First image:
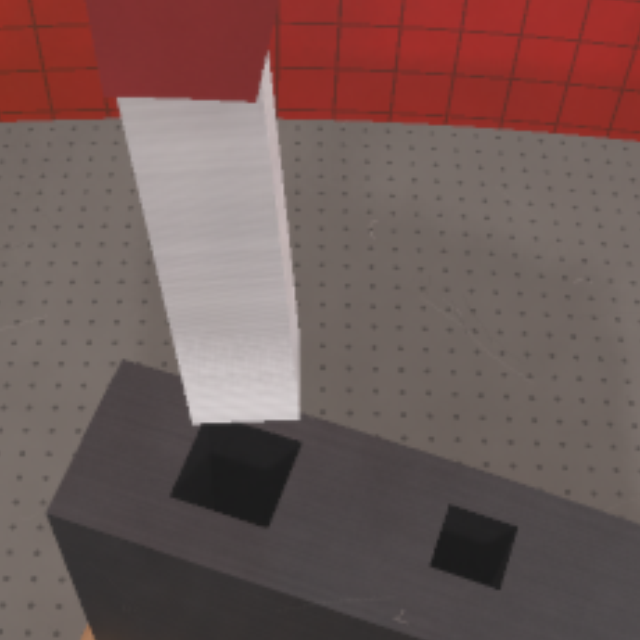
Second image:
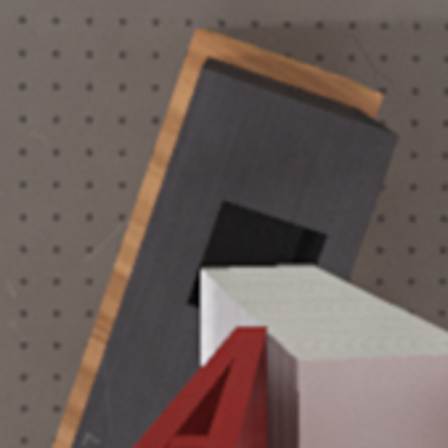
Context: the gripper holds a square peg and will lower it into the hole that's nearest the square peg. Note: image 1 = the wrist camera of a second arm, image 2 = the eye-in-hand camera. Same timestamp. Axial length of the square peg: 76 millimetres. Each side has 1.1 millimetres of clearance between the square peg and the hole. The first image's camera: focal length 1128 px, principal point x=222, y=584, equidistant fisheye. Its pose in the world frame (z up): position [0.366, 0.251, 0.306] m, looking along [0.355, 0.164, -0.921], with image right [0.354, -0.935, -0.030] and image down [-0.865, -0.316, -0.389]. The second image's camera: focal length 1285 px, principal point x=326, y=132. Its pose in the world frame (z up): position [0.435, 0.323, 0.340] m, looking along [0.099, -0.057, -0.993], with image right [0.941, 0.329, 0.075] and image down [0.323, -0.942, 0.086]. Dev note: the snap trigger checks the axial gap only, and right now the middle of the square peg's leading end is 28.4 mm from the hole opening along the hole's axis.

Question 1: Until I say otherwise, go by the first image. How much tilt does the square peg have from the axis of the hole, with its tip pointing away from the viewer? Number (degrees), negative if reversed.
-7
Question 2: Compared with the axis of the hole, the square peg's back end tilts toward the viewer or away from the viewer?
away
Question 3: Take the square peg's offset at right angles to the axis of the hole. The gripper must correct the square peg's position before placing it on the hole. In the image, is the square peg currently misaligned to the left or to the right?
To the right
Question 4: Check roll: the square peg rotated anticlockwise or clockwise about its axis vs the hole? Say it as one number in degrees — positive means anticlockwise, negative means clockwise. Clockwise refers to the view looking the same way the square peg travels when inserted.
19
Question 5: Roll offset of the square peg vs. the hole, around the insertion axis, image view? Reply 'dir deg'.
ccw 19
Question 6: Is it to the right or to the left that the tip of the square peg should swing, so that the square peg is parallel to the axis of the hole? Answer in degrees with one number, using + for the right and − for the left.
-5
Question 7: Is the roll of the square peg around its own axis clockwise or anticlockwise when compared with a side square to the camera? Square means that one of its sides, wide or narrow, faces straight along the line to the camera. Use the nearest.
clockwise
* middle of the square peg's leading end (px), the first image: x=247, y=380
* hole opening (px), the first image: x=236, y=468
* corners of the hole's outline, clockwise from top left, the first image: x=206, y=412, x=302, y=442, x=268, y=528, x=169, y=496
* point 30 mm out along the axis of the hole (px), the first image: x=232, y=371
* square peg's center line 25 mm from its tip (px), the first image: x=227, y=259
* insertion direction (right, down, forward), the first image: [0.03, 0.39, 0.92]
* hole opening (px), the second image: x=257, y=269
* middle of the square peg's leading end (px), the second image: x=258, y=324
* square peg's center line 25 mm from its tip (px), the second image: x=288, y=353
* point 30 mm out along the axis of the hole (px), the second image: x=262, y=311
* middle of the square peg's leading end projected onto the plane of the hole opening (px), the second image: x=254, y=282
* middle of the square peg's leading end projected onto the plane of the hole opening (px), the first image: x=249, y=471
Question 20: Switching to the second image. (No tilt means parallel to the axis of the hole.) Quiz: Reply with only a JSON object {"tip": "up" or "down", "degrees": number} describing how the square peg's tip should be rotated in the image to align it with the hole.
{"tip": "up", "degrees": 5}
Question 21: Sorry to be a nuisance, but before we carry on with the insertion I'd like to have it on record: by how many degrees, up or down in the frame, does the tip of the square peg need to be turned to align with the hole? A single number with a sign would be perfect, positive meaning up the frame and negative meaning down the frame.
+5°
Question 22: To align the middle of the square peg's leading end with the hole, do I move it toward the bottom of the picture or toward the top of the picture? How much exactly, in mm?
2 mm up
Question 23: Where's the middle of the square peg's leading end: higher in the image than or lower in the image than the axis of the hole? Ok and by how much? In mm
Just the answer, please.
2 mm lower
